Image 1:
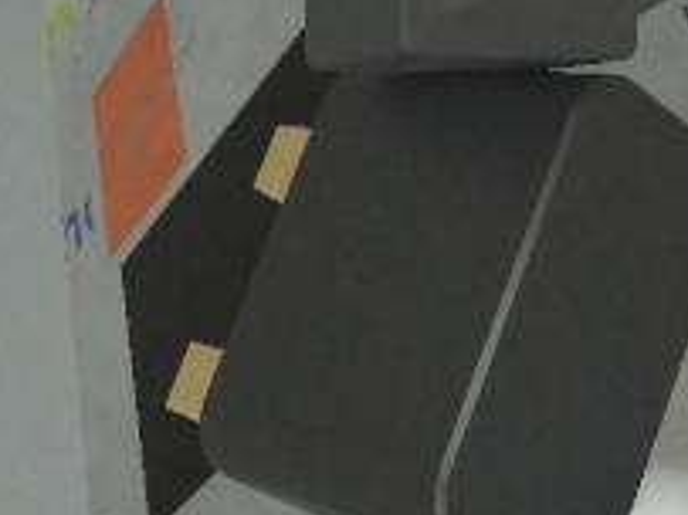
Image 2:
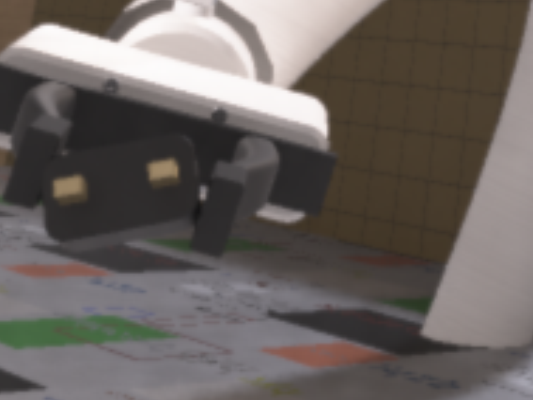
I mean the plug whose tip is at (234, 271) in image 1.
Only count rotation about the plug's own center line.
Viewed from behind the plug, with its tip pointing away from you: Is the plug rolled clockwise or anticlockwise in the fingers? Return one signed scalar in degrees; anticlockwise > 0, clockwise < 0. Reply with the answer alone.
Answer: -24
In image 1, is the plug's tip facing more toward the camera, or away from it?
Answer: Away
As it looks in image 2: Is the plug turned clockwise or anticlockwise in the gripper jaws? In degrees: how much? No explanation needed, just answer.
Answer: Anticlockwise, 24°
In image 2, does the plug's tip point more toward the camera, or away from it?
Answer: Toward
